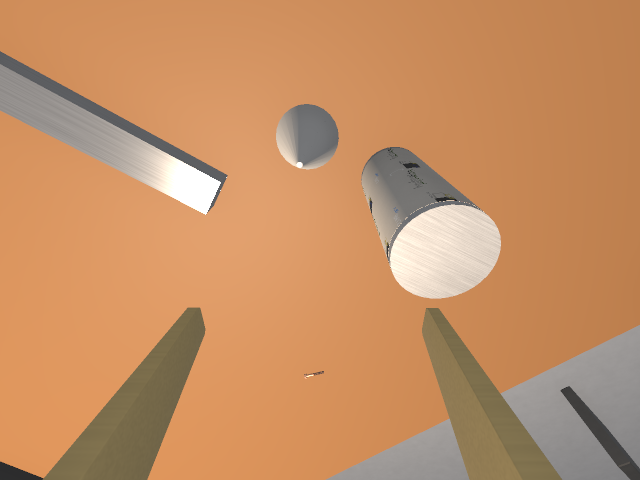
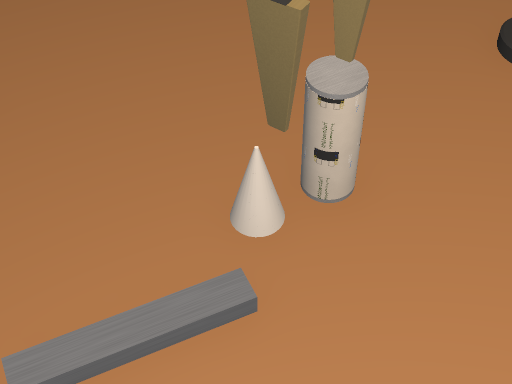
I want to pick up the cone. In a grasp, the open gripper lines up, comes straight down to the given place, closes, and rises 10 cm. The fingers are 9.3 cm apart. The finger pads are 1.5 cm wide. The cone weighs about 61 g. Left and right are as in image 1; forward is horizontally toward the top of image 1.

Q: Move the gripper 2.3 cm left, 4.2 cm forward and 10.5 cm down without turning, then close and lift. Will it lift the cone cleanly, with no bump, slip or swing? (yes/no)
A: yes

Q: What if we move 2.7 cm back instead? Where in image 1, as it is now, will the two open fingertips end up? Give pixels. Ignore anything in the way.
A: (213, 363) and (414, 364)

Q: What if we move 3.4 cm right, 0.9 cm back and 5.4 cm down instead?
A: (295, 267) and (453, 267)

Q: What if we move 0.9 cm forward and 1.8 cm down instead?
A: (213, 276) and (415, 276)
